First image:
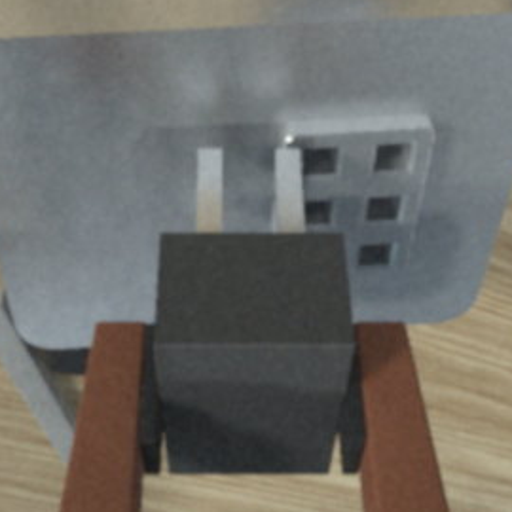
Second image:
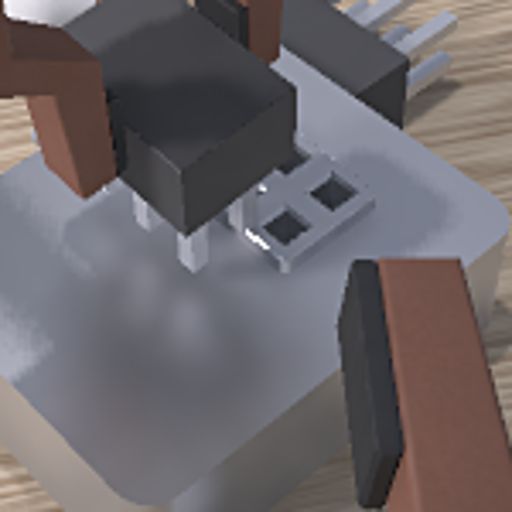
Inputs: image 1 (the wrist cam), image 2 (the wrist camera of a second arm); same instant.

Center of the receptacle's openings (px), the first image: x=349, y=213
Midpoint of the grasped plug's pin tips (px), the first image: x=247, y=207
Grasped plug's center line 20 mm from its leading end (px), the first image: x=249, y=305
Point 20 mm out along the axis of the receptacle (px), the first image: x=372, y=304
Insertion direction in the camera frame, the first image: [-0.08, -0.72, 0.69]
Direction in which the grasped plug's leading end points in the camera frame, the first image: [0.00, -0.77, 0.64]
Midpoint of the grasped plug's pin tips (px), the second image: x=174, y=202
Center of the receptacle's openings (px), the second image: x=263, y=172
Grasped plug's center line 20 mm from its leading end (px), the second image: x=168, y=135
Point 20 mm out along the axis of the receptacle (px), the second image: x=264, y=97
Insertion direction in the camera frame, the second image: [0.07, 0.71, 0.71]
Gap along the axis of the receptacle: 1.6 mm
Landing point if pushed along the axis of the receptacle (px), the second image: x=175, y=208
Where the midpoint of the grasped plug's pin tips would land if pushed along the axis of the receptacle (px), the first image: x=246, y=200
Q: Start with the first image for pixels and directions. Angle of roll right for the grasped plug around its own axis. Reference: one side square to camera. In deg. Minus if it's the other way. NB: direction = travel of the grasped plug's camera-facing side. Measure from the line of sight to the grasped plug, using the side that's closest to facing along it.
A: 1.7
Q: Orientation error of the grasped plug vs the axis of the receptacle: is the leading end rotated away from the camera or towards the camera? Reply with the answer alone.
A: Towards
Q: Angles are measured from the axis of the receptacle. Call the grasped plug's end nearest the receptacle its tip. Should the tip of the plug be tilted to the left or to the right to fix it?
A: The tip should be tilted to the left.
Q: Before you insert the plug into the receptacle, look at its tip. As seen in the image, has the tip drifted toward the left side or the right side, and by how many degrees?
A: The right side, 5.2 degrees
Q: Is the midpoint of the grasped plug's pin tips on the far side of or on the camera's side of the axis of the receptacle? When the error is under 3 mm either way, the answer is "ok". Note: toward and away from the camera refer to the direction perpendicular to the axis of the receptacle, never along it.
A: Camera's side
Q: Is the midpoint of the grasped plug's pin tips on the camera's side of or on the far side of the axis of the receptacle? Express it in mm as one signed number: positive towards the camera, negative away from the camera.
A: 8.0
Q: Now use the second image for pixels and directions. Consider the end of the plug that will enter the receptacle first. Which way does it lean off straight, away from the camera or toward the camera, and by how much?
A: Away from the camera, 5.7°
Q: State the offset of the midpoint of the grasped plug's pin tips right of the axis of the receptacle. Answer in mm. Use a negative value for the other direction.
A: -16.5
